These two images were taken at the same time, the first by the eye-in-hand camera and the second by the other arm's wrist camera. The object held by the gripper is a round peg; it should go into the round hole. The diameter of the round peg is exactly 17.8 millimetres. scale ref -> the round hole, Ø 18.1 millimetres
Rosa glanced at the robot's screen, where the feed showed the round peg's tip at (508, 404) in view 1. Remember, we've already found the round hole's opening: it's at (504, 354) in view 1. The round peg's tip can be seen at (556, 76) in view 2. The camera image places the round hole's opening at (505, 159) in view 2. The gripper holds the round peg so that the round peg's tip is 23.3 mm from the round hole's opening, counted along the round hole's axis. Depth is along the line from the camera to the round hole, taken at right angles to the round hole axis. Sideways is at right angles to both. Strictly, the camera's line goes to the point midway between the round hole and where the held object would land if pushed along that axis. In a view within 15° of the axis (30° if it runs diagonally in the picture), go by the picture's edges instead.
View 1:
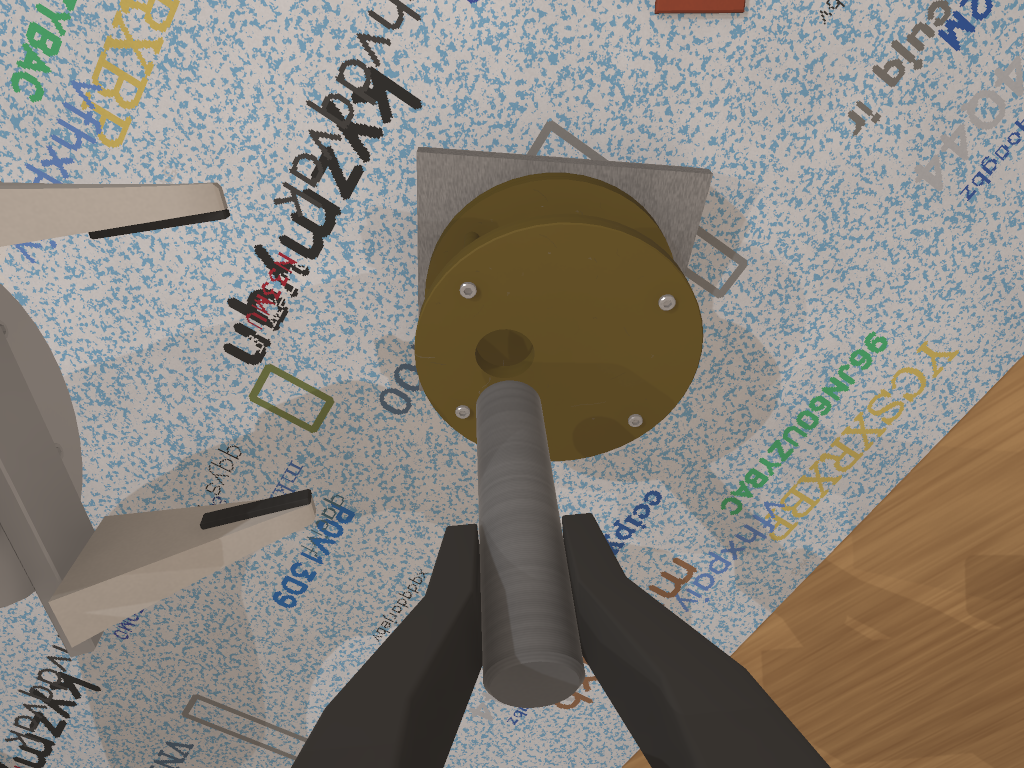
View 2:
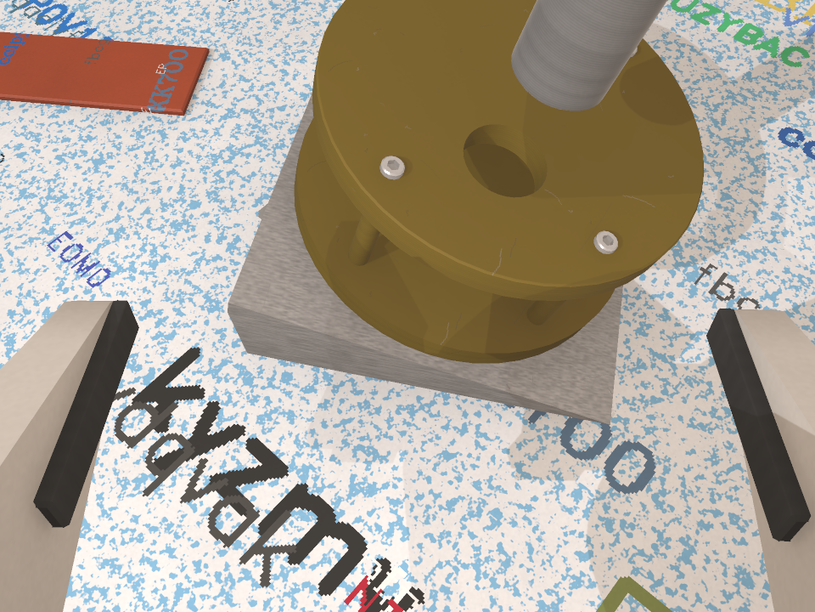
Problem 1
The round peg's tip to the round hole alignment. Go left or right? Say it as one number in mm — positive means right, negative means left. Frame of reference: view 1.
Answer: -0.7
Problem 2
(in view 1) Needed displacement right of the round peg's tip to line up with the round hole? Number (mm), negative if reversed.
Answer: -0.7
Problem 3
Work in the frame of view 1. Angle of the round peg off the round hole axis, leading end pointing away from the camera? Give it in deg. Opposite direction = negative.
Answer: 0.6
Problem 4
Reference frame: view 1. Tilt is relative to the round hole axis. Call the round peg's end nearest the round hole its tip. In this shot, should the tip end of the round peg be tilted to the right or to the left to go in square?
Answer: It should be tilted to the right.
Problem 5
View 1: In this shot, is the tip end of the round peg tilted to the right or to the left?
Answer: It's tilted to the left.
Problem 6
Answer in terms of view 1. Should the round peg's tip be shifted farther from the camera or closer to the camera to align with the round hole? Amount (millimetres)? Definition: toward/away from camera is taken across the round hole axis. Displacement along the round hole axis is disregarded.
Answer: 0.4 mm closer
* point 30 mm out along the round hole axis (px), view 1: (506, 418)
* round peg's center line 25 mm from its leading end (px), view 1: (514, 468)
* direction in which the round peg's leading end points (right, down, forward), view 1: [-0.06, -0.59, 0.80]
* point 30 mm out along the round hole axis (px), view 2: (570, 51)
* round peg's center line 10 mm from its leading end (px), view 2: (581, 31)
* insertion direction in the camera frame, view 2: [-0.25, 0.43, 0.87]
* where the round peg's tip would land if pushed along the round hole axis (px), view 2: (508, 157)
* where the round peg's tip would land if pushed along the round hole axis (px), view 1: (507, 355)
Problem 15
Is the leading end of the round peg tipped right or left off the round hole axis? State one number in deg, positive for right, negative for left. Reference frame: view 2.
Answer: 1.5
